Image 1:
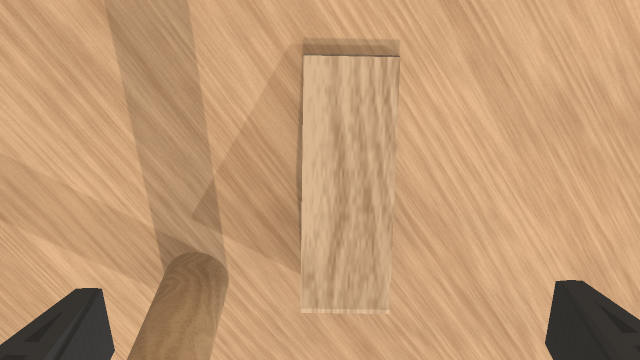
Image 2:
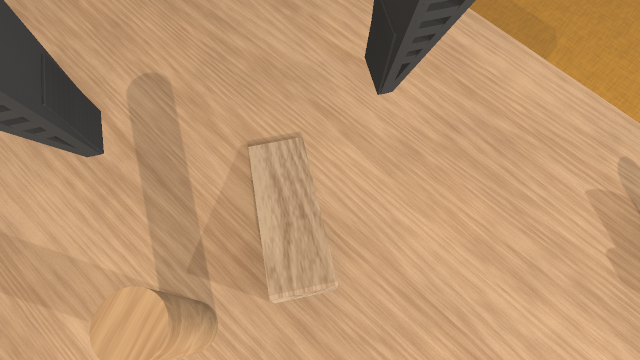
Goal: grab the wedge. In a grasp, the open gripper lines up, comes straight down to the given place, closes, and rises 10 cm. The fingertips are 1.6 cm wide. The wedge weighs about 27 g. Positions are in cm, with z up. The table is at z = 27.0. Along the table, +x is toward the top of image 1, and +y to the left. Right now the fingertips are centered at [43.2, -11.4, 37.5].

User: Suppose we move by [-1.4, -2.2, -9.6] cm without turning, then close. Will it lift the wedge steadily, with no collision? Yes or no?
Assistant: Yes
